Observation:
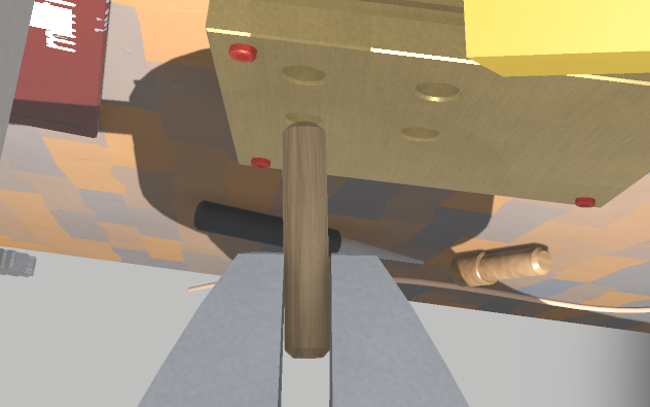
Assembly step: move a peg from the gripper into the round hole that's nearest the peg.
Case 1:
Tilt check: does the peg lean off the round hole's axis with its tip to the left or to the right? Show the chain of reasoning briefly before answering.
Tip at (303, 125)
30 mm back along its center line: (307, 321)
If it were straight, that would be at (278, 320)
The difference has a component of 28.7 px to the right
At about 6.85 px/mm, that's 28.7 / 6.85 = 4.2 mm
Its tail end leans asin(4.2 / 30) = 8° that way, so its tip points to the left
=> left
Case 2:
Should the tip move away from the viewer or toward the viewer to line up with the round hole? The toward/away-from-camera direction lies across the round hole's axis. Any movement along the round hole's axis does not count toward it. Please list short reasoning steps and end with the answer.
Tip at (303, 125), round hole at (303, 75)
Gap along the axis ≈ 11.1 mm
Pushed straight in, it lands at (312, 59)
Its miss has a component of 17.6 px toward the viewer
Scale that way ≈ 2.41 px/mm
Offset = 17.6 / 2.41 = 7.3 mm
=> away
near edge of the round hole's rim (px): (304, 67)
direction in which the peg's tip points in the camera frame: [-0.03, -0.97, 0.23]
